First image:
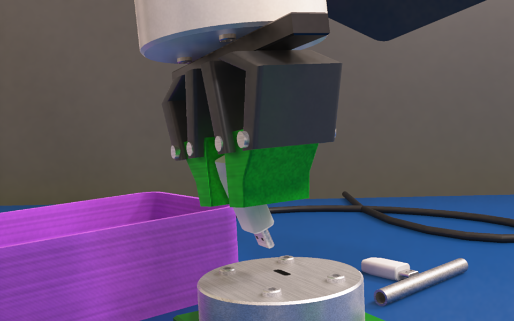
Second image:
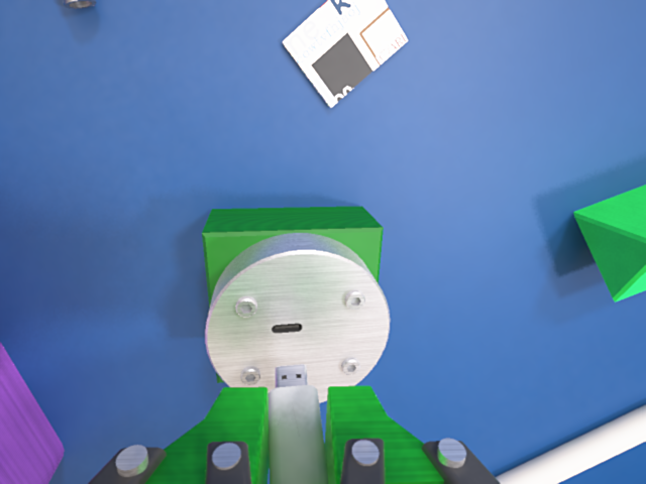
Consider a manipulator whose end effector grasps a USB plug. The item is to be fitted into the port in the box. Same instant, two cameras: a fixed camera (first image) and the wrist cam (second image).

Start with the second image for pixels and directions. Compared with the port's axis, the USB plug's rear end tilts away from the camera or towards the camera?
Away
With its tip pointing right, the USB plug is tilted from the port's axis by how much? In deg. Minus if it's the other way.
2
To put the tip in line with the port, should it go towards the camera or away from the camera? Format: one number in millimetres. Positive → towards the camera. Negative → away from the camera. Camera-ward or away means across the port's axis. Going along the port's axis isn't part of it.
5
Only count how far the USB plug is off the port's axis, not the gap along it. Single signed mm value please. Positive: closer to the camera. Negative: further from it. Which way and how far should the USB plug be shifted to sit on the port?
5
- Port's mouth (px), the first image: (281, 272)
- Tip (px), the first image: (266, 245)
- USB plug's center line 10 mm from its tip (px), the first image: (254, 218)
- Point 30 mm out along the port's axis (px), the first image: (277, 181)
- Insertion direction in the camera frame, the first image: [0.05, 0.99, 0.09]
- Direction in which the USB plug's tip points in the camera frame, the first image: [0.38, 0.89, 0.26]
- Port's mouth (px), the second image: (287, 328)
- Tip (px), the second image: (290, 367)
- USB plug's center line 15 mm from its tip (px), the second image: (294, 426)
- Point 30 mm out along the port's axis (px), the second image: (297, 411)
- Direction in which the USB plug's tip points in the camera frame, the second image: [-0.14, -0.69, 0.71]
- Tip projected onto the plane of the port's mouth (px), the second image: (287, 343)
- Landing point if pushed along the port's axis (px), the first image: (268, 275)
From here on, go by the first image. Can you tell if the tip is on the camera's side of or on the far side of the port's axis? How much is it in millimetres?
3 mm to the camera's side
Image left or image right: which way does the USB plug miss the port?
Image left
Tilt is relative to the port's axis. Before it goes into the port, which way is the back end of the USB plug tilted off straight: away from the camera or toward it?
The back end is tilted 11° toward the camera.
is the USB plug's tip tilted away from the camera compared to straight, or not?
yes
